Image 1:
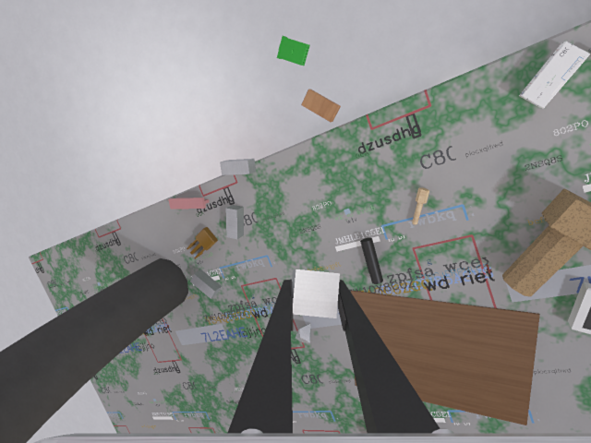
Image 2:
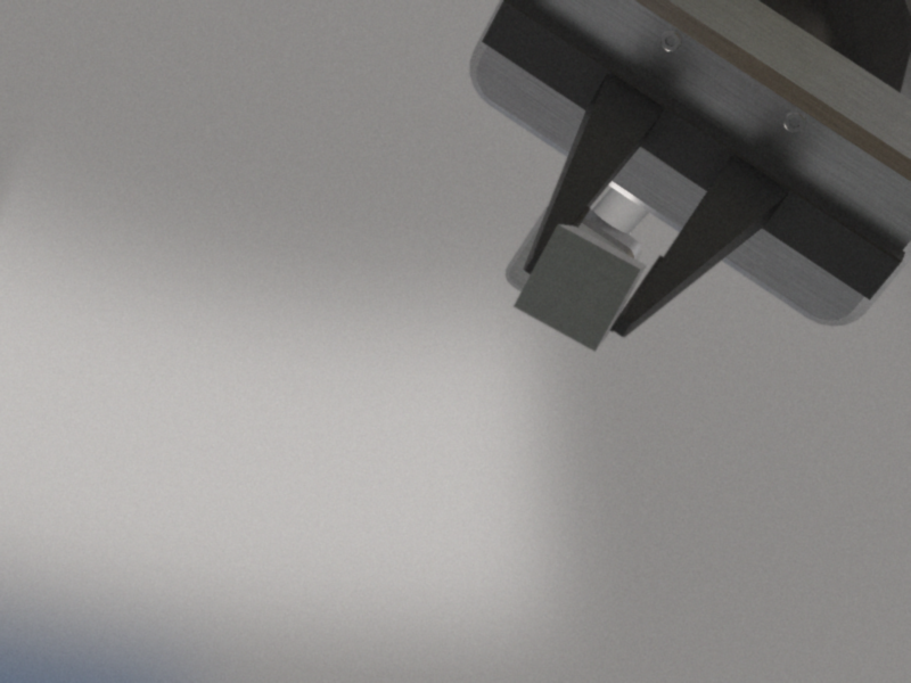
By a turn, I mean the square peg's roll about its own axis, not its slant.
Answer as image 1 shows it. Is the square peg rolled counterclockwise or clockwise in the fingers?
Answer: Clockwise

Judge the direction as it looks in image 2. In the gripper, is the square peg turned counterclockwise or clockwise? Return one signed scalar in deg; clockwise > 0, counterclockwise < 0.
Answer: -5

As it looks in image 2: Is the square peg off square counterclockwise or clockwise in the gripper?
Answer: Counterclockwise

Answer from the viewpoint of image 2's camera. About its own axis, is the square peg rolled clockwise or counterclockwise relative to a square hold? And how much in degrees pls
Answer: 5° counterclockwise
